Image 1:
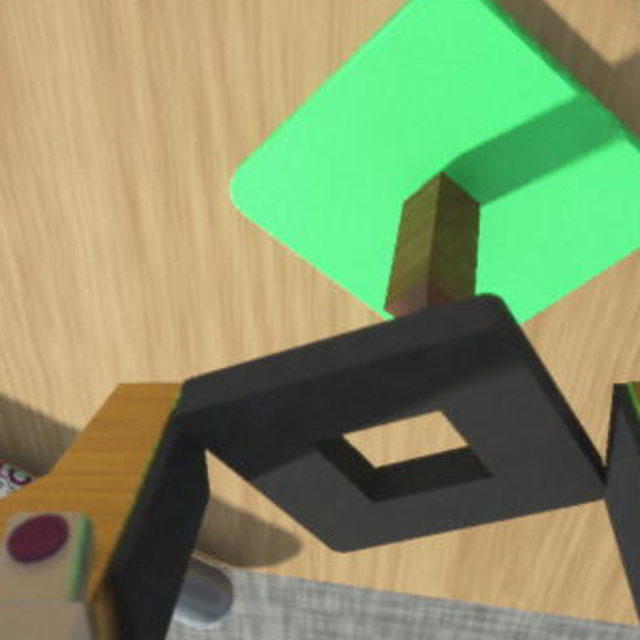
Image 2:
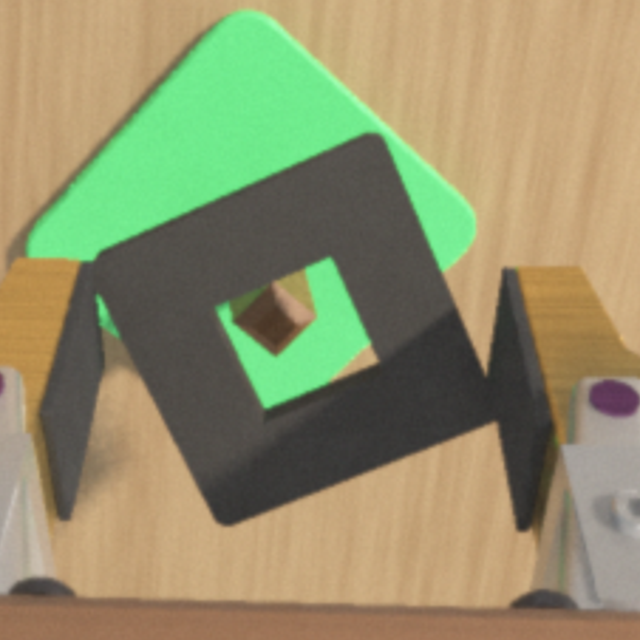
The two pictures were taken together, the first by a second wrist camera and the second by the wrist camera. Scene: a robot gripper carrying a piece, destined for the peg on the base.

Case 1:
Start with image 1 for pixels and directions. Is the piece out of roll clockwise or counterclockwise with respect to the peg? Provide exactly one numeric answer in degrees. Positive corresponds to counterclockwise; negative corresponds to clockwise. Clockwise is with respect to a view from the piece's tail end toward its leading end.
-22

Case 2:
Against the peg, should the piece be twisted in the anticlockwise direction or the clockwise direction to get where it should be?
anticlockwise
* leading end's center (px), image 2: [296, 329]
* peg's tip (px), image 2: [275, 326]

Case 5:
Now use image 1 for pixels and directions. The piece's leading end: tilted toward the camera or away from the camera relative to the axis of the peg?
toward
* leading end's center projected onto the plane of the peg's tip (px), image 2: [288, 291]
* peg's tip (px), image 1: [427, 322]
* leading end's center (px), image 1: [404, 423]
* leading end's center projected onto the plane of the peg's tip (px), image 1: [414, 350]
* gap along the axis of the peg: 10.8 mm

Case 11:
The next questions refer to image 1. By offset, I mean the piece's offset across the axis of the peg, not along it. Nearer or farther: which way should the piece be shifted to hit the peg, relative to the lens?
Nearer

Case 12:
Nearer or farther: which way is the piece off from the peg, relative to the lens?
Farther

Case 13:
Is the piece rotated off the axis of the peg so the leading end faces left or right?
left

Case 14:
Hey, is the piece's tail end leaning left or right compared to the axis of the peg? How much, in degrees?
right, 6 degrees

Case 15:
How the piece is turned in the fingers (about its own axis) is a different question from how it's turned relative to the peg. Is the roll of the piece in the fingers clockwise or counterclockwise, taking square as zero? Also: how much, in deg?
counterclockwise, 25 degrees
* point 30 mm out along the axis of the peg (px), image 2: [299, 457]
